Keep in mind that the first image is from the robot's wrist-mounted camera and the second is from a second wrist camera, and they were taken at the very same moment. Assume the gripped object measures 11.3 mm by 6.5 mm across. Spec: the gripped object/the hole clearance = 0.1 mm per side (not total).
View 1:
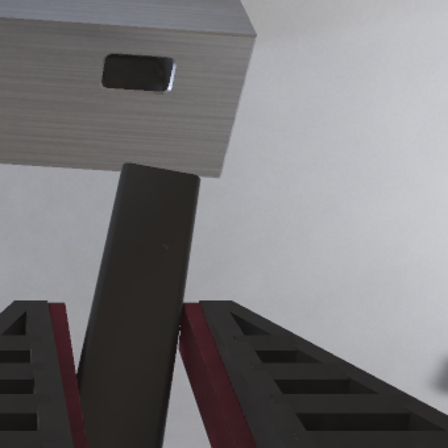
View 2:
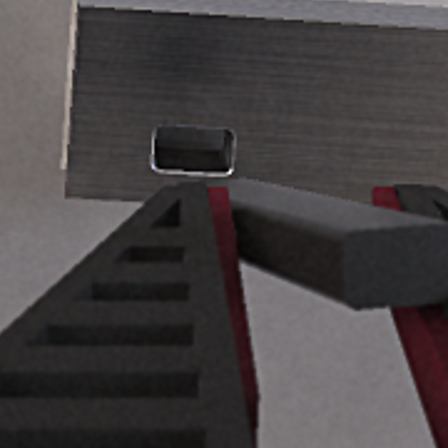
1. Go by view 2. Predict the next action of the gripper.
Tilt the gripped object's back end 17.4° left and 10.9° away from the camera, pivoting on its tip. Twist it 4.1° clockwise, as seen from its back end. Move the gripped object 0.5 mm left and 1.7 mm away from the camera. Then slide it straight in.
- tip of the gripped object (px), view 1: (159, 182)
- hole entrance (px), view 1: (137, 74)
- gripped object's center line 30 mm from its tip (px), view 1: (126, 367)
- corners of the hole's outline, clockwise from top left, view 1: (106, 54), (175, 59), (168, 93), (100, 88)
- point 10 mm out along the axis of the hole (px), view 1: (145, 106)
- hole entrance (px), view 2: (193, 150)
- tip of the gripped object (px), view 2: (211, 207)
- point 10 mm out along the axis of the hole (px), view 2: (198, 172)
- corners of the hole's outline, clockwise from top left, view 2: (156, 125), (234, 130), (230, 174), (152, 170)
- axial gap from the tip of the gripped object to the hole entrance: 27.8 mm
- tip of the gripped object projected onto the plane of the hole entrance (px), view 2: (194, 138)
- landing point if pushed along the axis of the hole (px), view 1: (135, 83)
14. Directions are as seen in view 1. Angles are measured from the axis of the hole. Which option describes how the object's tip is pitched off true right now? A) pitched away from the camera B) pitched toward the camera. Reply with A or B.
B
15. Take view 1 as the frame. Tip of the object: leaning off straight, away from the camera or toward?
Toward
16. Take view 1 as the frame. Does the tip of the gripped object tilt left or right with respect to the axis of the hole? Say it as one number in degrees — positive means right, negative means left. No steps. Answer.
17.9
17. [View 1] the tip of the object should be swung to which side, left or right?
left
